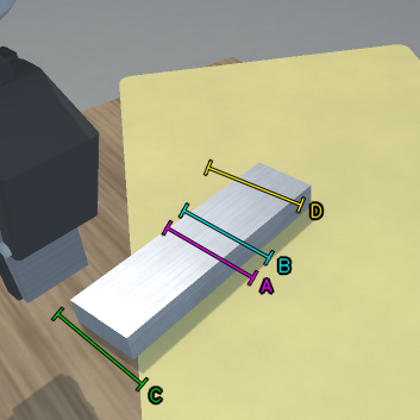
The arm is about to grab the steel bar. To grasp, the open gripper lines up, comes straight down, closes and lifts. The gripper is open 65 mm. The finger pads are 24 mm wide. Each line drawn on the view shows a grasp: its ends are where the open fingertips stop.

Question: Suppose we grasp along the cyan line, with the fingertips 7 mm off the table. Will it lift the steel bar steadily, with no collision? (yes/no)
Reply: yes
